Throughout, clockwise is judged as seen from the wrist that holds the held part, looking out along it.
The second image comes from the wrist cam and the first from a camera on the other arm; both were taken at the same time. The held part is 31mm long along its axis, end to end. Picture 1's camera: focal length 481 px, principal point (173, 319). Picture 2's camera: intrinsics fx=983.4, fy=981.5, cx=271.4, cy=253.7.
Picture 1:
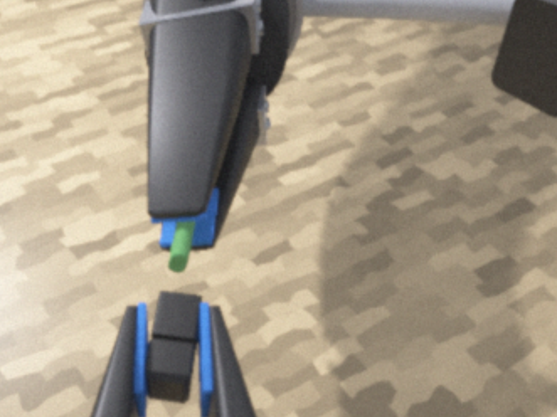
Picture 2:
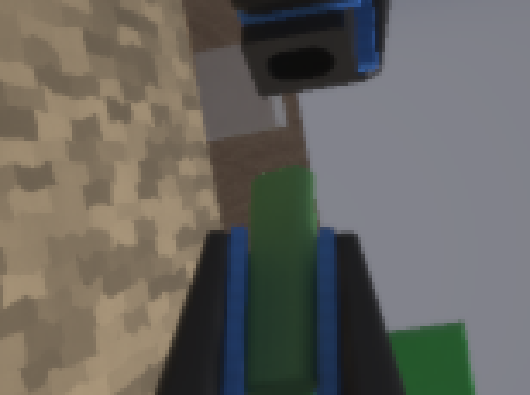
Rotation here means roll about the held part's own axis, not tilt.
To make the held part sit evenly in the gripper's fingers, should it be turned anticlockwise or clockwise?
Clockwise
